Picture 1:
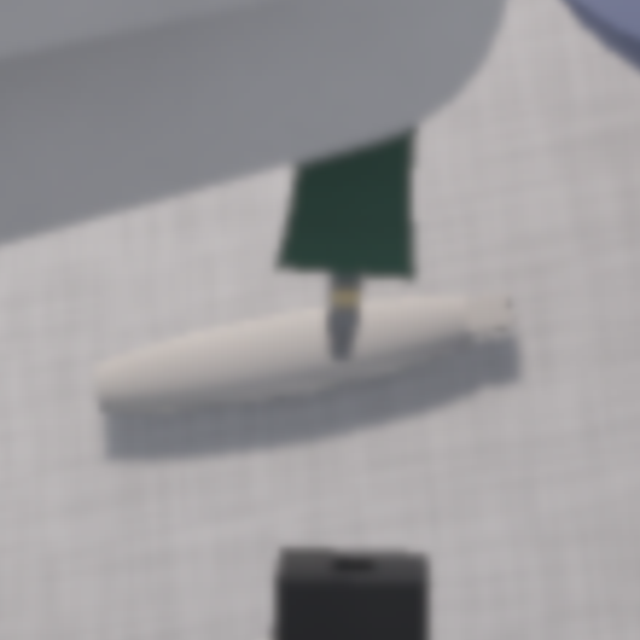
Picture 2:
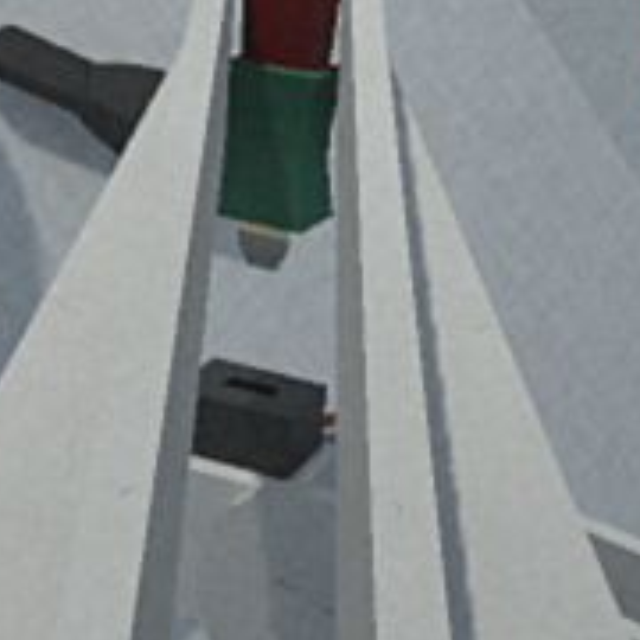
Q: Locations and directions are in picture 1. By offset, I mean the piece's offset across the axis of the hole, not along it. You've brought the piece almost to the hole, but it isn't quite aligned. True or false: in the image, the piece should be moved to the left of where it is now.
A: False
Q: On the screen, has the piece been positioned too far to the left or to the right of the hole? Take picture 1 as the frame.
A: It has been positioned too far to the left.
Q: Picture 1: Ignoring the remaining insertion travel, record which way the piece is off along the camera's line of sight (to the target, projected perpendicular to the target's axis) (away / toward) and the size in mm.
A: Toward, 0.8 mm
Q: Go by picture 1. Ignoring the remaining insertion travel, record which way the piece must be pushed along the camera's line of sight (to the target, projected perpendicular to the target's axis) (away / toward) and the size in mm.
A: Away, 0.8 mm
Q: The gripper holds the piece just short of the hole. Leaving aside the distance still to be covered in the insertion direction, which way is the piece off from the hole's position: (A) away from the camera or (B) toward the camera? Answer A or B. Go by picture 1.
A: B
